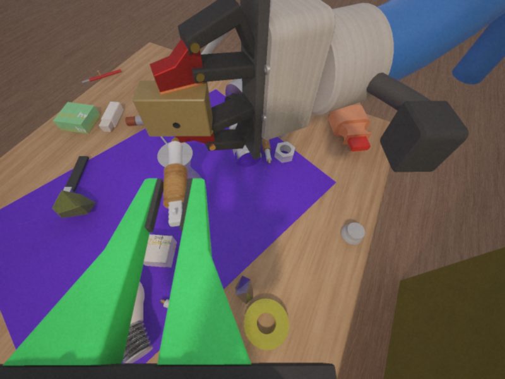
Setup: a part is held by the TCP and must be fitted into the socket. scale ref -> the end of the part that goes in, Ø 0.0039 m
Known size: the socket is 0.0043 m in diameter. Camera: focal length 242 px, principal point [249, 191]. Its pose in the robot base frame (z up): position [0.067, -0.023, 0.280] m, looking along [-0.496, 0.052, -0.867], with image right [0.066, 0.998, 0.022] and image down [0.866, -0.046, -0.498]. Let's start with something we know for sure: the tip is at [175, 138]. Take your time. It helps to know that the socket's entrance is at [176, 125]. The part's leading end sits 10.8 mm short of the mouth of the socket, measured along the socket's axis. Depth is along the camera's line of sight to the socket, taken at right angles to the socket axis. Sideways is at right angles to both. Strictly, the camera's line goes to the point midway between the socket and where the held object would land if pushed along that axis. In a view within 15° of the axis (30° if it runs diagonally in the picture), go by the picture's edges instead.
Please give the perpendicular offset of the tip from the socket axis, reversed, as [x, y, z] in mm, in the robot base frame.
[0.0, -1.1, -0.3]
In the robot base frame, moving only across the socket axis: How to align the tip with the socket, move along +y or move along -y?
-y
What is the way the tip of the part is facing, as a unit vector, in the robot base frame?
[-0.99, -0.11, -0.06]
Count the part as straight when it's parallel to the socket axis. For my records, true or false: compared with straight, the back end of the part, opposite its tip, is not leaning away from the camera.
True
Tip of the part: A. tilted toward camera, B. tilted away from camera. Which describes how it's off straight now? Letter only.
B
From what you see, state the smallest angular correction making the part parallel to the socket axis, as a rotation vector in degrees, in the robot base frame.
[1, 1, -9]
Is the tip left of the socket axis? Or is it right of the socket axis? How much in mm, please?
0.9 mm right
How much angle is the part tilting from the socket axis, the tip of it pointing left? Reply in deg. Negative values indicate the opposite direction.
8
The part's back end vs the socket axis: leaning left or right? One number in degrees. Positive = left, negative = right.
-8
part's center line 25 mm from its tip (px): [175, 173]
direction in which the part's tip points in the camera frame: [-0.18, -0.82, 0.54]
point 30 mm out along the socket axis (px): [167, 165]
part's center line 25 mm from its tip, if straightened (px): [167, 174]
